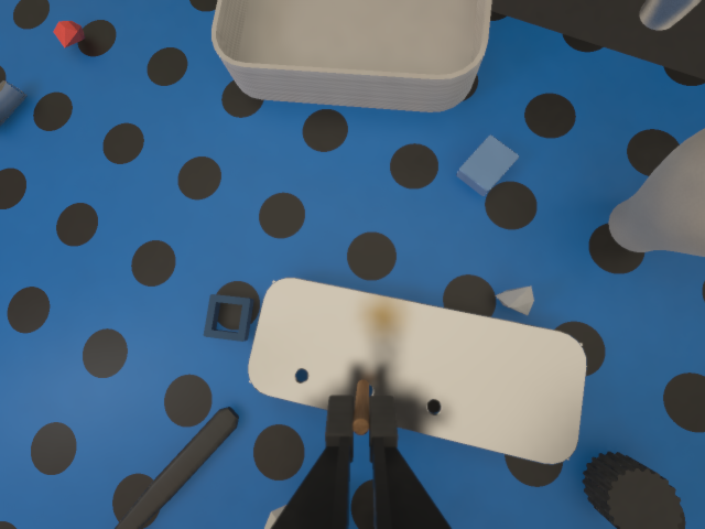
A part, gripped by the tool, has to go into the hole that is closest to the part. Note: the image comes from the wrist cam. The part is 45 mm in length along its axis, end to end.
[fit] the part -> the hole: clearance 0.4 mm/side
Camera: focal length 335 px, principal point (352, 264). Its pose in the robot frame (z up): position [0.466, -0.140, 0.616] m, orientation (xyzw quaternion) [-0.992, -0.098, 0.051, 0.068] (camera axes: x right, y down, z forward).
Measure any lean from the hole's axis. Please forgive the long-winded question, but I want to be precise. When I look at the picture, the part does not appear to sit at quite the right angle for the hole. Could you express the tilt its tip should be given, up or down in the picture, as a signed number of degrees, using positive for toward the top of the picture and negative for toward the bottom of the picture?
-5°
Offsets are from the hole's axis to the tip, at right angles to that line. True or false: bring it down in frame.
True
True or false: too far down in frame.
False
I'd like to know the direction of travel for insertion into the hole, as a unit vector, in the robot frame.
[0.00, 0.00, -1.00]
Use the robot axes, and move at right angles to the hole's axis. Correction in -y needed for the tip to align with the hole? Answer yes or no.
yes
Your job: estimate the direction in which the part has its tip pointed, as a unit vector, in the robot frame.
[-0.06, 0.08, -0.99]
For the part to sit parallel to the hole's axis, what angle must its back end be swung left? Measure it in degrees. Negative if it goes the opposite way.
2
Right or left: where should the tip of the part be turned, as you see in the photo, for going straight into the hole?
right
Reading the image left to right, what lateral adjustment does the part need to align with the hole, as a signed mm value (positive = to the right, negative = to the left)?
+1 mm
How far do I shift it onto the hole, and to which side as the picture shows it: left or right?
1 mm to the right
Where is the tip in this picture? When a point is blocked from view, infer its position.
(363, 385)
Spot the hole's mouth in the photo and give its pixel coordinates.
(366, 391)
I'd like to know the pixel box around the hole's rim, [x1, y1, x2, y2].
[359, 384, 373, 398]
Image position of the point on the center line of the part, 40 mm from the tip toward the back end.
(361, 421)
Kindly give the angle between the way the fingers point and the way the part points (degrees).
31°
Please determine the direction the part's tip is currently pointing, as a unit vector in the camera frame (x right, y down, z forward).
[0.05, 0.05, 1.00]
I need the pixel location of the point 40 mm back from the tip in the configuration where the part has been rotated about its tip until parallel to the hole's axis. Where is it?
(356, 409)
